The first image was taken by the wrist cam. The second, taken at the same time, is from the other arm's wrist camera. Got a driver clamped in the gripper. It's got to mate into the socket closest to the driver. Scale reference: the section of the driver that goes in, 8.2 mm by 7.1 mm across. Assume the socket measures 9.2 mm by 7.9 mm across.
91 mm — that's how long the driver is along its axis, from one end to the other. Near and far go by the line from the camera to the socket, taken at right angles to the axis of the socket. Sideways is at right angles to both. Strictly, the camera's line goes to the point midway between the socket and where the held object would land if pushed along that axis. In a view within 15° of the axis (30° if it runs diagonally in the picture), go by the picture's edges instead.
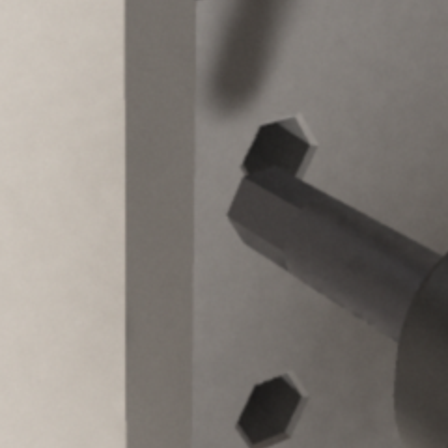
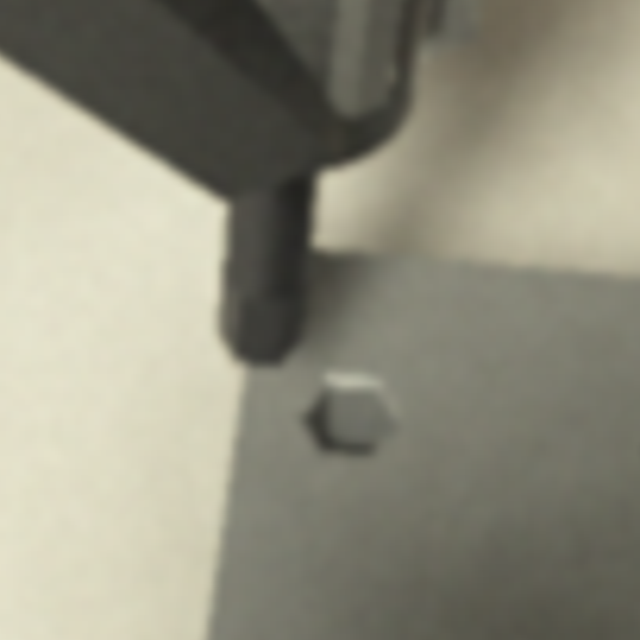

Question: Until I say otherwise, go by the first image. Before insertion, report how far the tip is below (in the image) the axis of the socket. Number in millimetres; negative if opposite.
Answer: 5.3
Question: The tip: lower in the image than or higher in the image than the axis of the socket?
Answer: Lower
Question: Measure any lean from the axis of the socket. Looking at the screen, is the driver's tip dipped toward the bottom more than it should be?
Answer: Yes
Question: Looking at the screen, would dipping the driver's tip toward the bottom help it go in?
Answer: No
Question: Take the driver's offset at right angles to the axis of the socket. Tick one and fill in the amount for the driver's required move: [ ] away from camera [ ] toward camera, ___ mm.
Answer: Away from camera, 7.2 mm
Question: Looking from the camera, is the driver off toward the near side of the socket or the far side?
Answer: Near side
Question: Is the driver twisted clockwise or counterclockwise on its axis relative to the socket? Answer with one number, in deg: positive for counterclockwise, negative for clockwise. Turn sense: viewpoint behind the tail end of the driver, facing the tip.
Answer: 0
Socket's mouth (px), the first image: [279, 156]
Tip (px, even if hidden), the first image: [257, 203]
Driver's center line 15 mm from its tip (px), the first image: [352, 259]
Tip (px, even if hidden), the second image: [259, 340]
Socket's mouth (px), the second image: [349, 415]
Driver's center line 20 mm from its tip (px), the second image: [273, 188]
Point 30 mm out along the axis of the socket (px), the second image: [361, 207]
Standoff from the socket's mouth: 9.2 mm
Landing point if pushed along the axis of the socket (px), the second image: [258, 400]
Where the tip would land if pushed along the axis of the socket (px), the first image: [210, 167]
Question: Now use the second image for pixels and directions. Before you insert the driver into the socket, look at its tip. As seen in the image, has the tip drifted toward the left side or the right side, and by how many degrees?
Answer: The left side, 3 degrees
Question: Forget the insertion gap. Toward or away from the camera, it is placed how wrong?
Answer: Too far away from the camera
